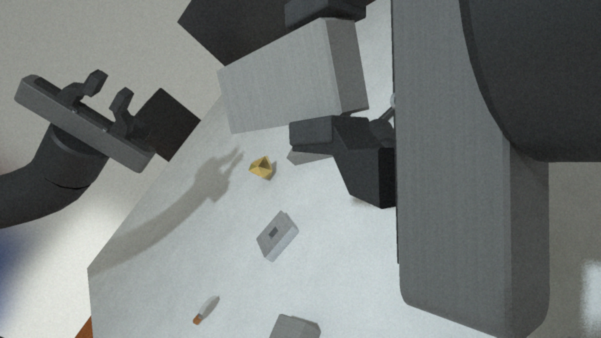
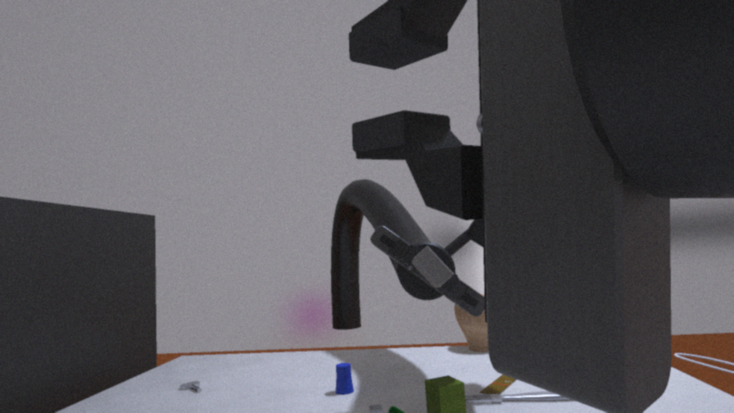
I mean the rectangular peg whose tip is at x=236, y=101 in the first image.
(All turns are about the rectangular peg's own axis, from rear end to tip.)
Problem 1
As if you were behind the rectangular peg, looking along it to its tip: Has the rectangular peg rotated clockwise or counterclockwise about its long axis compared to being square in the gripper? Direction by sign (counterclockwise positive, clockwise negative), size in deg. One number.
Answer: +12
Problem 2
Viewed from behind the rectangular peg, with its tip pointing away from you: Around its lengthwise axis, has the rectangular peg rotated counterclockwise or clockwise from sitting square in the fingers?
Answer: Counterclockwise
